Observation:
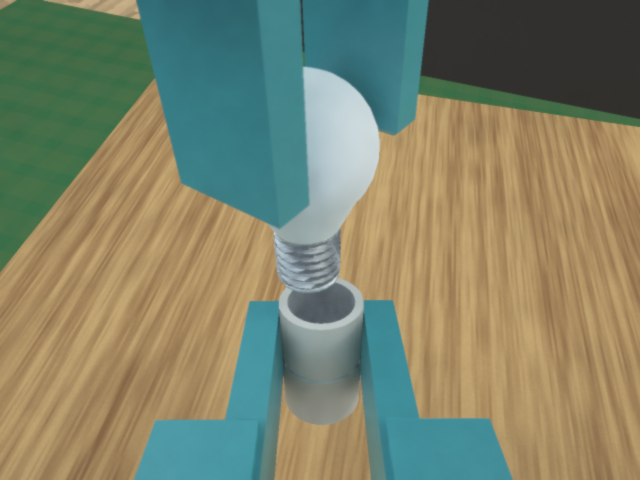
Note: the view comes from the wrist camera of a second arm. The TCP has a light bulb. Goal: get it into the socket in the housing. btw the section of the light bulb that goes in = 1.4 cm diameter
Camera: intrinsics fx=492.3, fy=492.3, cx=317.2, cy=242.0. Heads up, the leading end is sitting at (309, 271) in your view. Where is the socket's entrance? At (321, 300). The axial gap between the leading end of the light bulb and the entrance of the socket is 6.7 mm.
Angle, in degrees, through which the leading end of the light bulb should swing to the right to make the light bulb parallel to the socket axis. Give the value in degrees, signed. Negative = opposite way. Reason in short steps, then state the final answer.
Leading end at (309, 271)
10 mm back along its center line: (307, 236)
If it were straight, that would be at (308, 232)
The difference has a component of 0.9 px to the left
At about 4.84 px/mm, that's 0.9 / 4.84 = 0.2 mm
Its back end leans asin(0.2 / 10) = 1° that way, so its leading end points to the right
=> -1

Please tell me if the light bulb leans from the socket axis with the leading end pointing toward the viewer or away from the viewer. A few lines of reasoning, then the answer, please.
If it were straight, the light bulb would be seen about 54° from end-on
It's seen about 46° from end-on
Its back end leans 54 - 46 = 8° toward the viewer, so its leading end points away from the viewer
=> away

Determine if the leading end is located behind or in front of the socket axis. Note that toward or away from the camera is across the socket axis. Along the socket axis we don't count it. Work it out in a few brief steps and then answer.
Leading end at (309, 271), socket at (321, 300)
Gap along the axis ≈ 6.7 mm
Pushed straight in, it lands at (309, 295)
Its miss has a component of 5.2 px away from the viewer
Scale that way ≈ 2.81 px/mm
Offset = 5.2 / 2.81 = 1.9 mm
=> behind
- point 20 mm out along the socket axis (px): (320, 223)
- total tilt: 8°
